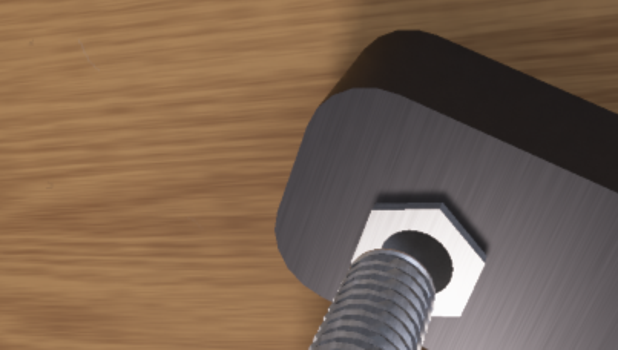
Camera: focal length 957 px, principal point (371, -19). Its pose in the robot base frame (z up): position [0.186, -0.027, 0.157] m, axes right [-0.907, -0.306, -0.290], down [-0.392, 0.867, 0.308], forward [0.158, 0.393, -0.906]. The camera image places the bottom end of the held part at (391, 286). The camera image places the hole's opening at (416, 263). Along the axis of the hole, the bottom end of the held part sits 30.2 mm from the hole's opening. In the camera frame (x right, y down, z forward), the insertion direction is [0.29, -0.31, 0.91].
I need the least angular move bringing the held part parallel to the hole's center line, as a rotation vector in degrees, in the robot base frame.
[0, 2, 0]

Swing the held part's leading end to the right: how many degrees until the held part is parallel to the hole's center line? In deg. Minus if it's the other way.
2

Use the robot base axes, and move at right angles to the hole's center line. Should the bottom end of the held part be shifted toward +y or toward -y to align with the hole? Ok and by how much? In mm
+y, 18 mm

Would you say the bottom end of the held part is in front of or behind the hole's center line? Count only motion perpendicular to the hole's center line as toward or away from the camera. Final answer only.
In front

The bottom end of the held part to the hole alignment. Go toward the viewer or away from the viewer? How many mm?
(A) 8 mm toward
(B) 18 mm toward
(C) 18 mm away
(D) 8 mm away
C

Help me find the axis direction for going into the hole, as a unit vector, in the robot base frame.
[0.00, 0.00, -1.00]
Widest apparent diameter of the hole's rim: 78 px
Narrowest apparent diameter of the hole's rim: 62 px
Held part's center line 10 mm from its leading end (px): (370, 338)
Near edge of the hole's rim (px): (429, 234)
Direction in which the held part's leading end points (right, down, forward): [0.26, -0.32, 0.91]
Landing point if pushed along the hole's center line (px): (444, 169)
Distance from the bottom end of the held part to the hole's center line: 18 mm
